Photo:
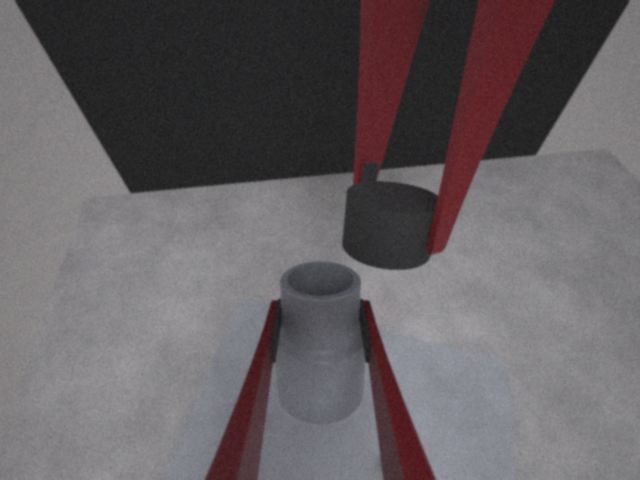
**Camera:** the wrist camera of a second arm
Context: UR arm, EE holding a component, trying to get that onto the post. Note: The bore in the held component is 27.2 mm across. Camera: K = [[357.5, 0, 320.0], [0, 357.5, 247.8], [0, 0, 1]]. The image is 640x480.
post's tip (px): x=320, y=278
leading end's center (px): x=385, y=247
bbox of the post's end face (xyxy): [281, 261, 359, 299]
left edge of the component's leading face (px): x=341, y=243
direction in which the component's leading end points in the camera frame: [-0.05, 0.89, 0.46]
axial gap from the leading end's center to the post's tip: 2.7 mm
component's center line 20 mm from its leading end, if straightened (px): x=389, y=194
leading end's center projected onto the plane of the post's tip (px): x=385, y=254
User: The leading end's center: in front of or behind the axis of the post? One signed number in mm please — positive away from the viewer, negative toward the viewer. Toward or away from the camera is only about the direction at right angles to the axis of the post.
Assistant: 20.7
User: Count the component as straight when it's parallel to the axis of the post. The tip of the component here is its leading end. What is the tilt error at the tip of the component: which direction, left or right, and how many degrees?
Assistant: Left, 3.5°
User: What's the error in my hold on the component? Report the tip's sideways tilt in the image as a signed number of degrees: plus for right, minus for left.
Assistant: -3.5°
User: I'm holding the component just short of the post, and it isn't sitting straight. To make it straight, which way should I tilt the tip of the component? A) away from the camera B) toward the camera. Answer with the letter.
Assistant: B
